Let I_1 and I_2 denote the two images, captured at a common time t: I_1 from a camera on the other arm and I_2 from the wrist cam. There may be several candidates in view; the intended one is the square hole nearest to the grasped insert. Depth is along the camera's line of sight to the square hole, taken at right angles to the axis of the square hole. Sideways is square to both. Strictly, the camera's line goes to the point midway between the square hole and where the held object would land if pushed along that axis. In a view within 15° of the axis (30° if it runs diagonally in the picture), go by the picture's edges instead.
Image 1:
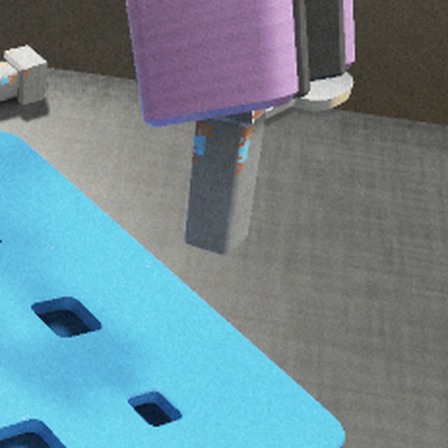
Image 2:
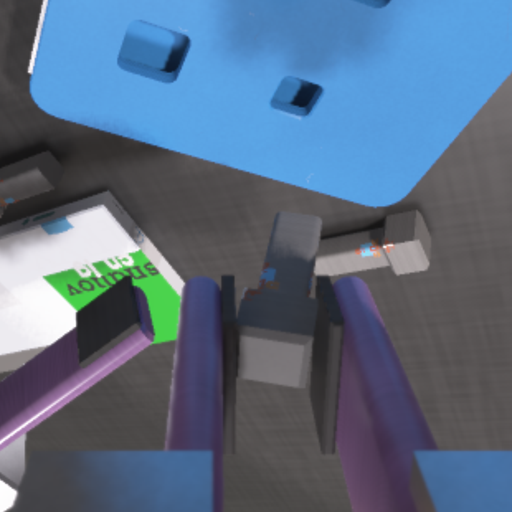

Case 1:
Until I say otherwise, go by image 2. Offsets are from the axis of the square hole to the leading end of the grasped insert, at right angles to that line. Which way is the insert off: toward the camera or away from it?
Toward the camera, 1.5 mm.
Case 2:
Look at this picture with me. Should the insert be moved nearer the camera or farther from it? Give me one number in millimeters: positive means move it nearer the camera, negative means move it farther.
-1.5 mm
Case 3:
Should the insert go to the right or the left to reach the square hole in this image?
The right
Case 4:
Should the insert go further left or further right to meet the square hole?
right
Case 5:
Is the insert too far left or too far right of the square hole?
left
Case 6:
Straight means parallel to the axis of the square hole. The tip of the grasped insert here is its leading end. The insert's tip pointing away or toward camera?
away
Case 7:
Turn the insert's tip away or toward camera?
toward
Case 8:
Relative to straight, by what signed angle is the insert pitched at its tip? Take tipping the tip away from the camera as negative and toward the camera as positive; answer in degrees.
-13°
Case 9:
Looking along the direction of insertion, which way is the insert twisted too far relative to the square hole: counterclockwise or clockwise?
counterclockwise
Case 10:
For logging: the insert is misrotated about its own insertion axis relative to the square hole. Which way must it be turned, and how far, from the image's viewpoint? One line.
clockwise 21 degrees
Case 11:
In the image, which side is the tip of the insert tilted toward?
Right
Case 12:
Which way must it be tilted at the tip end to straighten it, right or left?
left
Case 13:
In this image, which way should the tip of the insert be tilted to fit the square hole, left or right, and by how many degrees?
Left, 9 degrees
